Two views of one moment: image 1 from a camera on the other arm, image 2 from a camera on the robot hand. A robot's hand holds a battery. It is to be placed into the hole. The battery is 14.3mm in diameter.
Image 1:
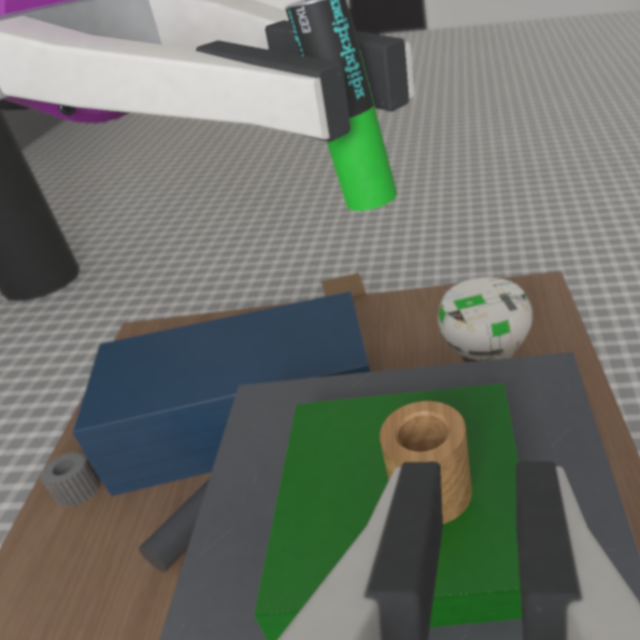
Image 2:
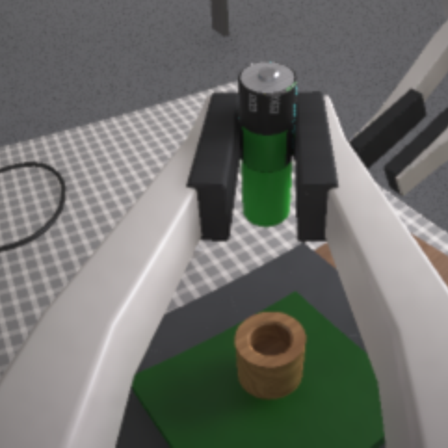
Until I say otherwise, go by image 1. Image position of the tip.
(372, 200)
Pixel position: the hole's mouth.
(422, 430)
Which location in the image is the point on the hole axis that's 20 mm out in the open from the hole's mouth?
(415, 386)
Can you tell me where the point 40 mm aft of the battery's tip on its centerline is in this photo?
(327, 44)
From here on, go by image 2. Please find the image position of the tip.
(266, 209)
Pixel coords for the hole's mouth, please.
(270, 338)
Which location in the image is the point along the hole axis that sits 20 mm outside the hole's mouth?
(270, 312)
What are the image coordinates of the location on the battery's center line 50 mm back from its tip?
(267, 76)
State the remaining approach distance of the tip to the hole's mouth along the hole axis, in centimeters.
8.36 cm
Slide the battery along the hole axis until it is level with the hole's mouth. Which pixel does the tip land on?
(267, 350)
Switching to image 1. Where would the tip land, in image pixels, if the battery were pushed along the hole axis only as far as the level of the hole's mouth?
(410, 422)
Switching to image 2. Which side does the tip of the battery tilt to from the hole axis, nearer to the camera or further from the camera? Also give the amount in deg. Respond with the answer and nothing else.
further, 7.4°
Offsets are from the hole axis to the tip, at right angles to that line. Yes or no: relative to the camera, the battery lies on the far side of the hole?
No
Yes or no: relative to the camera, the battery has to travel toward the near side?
No
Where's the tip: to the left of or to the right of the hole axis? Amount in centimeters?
left, 0.14 cm
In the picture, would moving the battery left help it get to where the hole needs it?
No
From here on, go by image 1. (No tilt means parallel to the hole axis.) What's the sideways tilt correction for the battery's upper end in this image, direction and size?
Right, 6.1°
